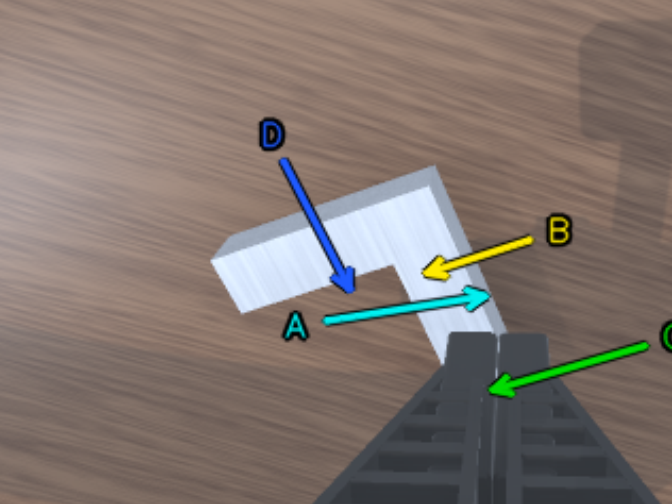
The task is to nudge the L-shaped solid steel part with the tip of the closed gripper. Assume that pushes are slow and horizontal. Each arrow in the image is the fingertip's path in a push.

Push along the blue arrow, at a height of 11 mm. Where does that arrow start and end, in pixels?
From [283, 161] to [349, 288]

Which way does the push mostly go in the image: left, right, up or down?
down

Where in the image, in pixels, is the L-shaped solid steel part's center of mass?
[397, 279]

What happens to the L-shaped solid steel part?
It slides, and turns counterclockwise by about 15° (seen from above).
